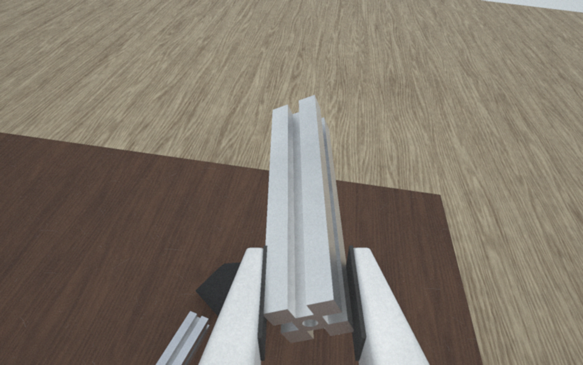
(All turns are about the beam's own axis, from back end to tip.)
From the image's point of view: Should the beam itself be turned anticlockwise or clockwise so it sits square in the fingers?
clockwise

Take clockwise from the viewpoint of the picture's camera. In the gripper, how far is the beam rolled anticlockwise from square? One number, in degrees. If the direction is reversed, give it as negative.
22.3

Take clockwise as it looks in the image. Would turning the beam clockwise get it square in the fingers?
yes

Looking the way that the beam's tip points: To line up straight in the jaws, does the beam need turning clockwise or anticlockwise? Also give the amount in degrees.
22.3° clockwise
